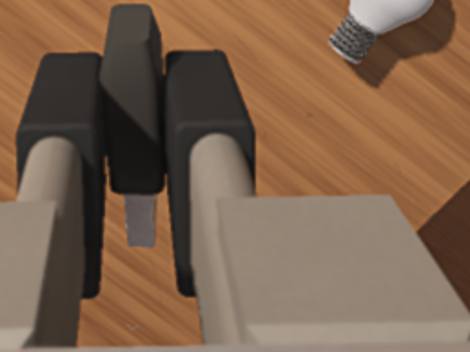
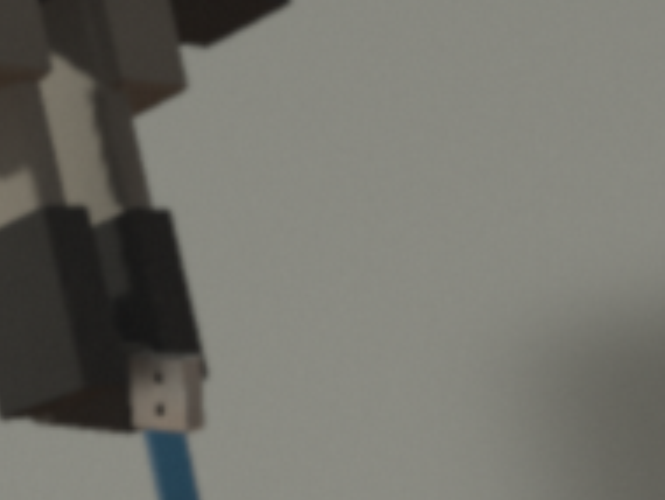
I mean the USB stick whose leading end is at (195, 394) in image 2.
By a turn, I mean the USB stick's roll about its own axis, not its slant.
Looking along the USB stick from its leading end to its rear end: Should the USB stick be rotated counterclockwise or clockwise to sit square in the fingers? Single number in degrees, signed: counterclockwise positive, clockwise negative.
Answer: -5

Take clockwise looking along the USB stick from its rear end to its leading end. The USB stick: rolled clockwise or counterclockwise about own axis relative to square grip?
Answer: Clockwise

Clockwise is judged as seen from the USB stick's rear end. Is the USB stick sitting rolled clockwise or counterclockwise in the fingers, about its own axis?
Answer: Clockwise

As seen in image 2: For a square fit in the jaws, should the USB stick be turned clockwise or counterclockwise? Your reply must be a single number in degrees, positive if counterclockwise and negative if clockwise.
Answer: -5

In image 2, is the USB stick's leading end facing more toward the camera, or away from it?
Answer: Toward

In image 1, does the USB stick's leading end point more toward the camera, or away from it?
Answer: Away
